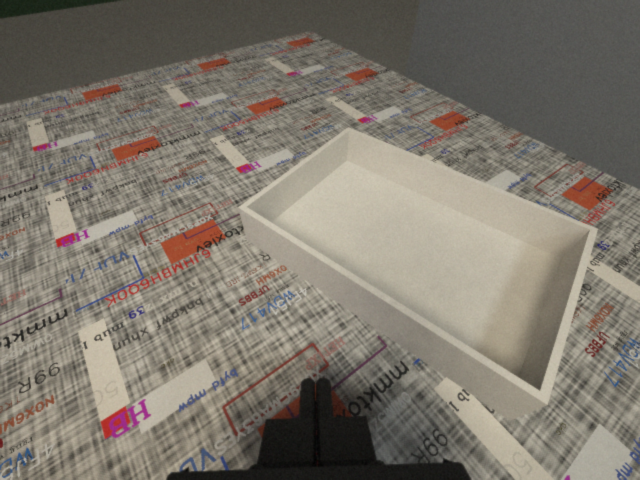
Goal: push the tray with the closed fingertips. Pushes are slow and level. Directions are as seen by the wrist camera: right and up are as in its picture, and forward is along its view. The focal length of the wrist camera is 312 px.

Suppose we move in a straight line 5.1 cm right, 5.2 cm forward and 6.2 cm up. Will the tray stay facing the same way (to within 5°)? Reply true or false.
true
